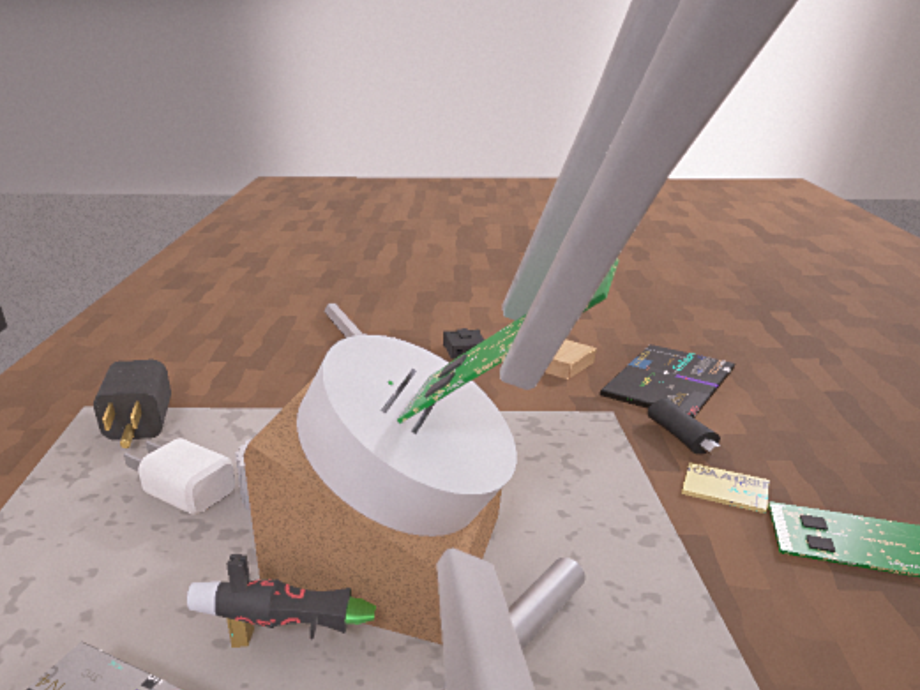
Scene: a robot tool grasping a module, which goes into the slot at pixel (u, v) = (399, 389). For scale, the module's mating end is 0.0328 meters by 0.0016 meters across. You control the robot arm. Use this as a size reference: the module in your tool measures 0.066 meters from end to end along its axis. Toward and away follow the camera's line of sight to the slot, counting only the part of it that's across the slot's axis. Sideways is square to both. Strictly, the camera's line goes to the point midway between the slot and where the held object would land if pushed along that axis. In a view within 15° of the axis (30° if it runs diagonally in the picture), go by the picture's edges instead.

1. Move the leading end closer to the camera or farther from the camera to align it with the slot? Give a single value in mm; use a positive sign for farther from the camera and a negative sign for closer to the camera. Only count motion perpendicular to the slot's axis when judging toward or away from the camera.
6.7

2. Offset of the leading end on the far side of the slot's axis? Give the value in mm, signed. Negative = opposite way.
-6.7

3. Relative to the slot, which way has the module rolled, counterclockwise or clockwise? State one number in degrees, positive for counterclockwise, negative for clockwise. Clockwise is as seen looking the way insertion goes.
-0.8

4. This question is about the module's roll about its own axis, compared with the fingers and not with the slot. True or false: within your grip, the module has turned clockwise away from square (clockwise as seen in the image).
True

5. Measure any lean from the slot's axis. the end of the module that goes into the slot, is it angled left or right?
left
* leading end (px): [414, 399]
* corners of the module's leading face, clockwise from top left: [428, 376], [431, 380], [399, 424], [395, 420]
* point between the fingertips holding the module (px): [515, 347]
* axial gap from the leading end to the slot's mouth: 4.3 mm
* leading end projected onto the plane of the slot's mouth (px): [408, 408]
